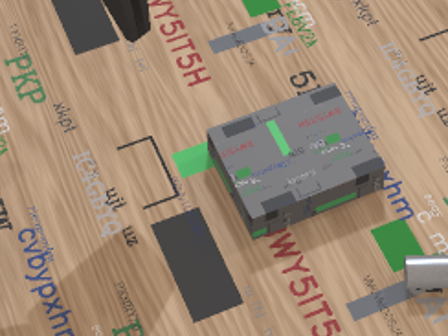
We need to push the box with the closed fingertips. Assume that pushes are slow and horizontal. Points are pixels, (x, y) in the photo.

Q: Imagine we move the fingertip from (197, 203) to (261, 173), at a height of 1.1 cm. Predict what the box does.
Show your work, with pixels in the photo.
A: In the photo, it goes mostly right.
The center of mass is at (294, 159).
The push's line passes through the center of mass.
Pushing right, through the center of mass, slides it with almost no turn.
Answer: It slides along with almost no turn.
